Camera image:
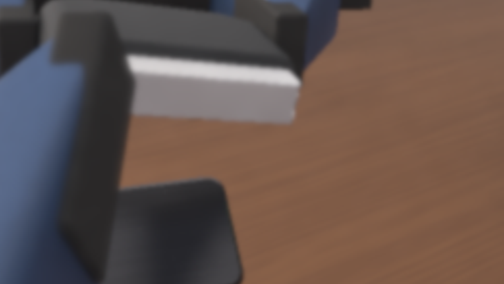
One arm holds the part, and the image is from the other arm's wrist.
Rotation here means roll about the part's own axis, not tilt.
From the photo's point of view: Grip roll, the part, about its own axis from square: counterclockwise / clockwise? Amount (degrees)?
8° clockwise
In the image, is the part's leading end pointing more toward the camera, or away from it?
toward
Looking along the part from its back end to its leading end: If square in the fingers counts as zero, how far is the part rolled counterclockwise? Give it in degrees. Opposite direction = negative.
+8
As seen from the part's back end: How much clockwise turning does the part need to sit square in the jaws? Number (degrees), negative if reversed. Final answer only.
+8
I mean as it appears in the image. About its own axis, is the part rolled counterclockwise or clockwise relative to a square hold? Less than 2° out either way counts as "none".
clockwise
